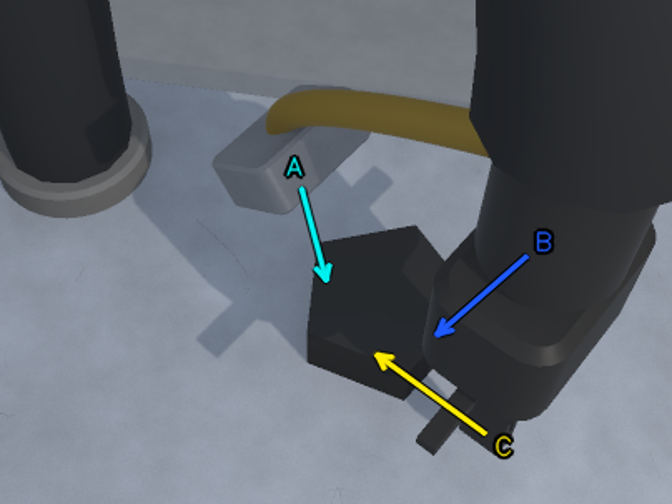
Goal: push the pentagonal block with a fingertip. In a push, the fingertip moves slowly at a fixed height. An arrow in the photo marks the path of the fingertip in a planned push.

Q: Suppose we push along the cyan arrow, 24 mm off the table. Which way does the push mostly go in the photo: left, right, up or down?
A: down

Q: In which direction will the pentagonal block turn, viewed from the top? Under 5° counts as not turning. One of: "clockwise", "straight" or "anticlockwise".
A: anticlockwise
